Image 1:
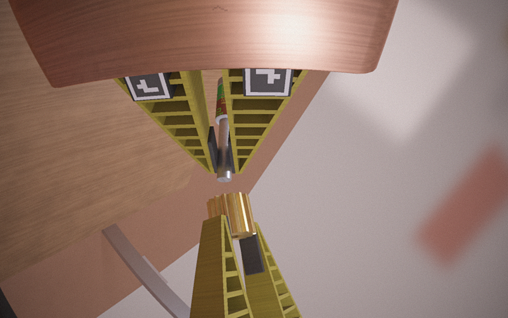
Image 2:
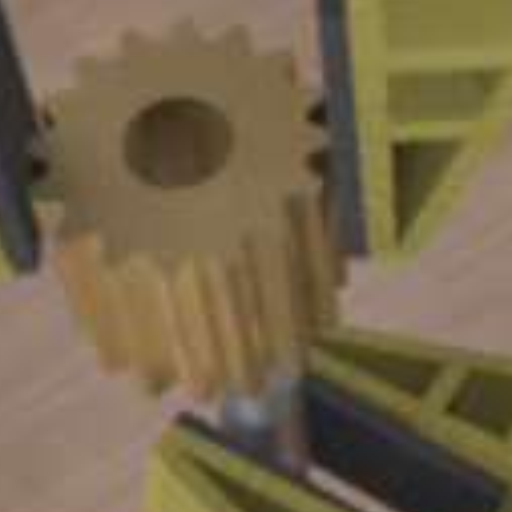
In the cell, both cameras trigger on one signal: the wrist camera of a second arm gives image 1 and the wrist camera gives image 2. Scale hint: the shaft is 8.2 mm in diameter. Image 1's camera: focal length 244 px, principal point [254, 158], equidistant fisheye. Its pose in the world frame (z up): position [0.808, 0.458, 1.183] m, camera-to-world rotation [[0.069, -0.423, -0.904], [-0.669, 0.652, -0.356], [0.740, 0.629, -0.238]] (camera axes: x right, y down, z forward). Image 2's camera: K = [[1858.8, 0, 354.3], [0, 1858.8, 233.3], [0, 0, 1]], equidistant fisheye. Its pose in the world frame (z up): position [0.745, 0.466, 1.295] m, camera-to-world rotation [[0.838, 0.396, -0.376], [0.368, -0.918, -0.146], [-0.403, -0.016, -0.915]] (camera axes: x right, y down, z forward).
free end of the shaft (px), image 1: [224, 179]
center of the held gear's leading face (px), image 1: [227, 200]
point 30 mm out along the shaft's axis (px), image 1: [223, 233]
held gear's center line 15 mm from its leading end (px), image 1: [232, 226]
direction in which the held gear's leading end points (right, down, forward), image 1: [-0.20, -0.86, 0.46]
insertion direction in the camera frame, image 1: [-0.03, -0.91, 0.42]
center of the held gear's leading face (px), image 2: [208, 282]
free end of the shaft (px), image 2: [258, 362]
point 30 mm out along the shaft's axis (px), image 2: [238, 121]
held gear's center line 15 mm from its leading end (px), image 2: [186, 184]
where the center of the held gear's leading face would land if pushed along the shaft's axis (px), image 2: [217, 363]
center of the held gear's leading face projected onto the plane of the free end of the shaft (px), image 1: [227, 181]
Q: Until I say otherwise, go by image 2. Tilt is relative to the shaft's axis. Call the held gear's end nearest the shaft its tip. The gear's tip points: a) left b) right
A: b
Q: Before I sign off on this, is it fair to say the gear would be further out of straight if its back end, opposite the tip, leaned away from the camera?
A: No
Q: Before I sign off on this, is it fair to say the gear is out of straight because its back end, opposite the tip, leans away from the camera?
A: No
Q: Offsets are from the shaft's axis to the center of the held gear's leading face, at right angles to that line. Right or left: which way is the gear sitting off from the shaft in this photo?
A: left
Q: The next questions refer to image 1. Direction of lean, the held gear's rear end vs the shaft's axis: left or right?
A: right
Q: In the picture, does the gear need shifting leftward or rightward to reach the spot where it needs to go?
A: It needs shifting leftward.
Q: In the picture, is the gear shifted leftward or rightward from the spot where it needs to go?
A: It's shifted rightward.
